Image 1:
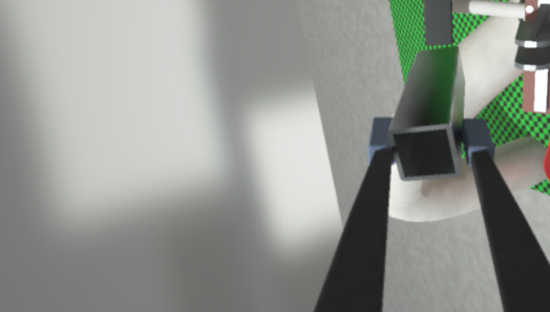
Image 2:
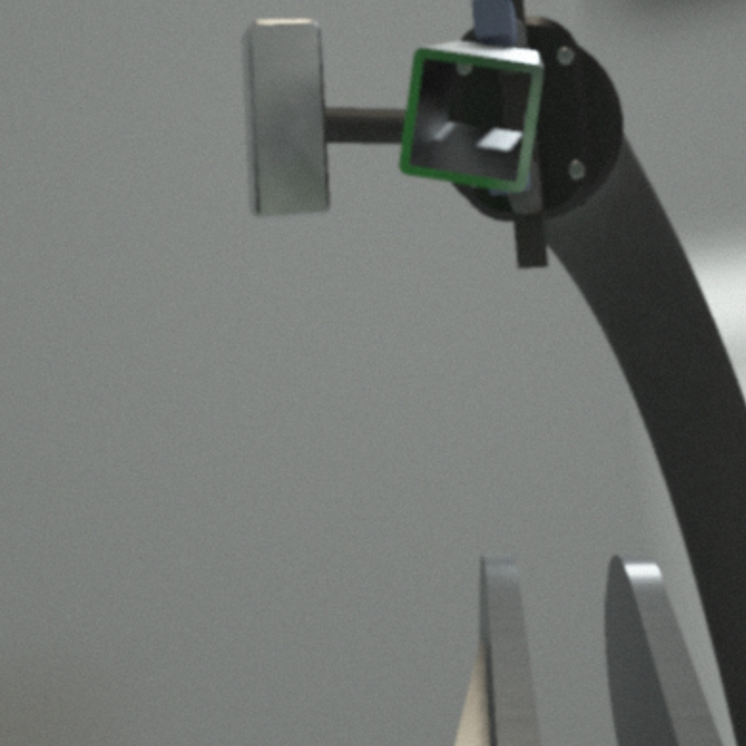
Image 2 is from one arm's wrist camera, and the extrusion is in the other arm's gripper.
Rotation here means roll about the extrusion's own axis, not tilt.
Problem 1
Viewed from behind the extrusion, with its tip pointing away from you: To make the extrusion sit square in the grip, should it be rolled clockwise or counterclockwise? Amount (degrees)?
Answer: clockwise, 14°
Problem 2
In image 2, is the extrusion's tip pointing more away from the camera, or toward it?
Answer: toward
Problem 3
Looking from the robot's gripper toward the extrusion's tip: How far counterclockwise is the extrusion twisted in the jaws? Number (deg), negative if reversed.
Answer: 14
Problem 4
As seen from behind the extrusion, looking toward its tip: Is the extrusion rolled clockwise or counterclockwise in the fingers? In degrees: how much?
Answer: counterclockwise, 14°
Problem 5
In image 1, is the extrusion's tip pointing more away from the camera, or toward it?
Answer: away
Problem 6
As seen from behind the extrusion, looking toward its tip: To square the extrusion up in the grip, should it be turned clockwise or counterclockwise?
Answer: clockwise
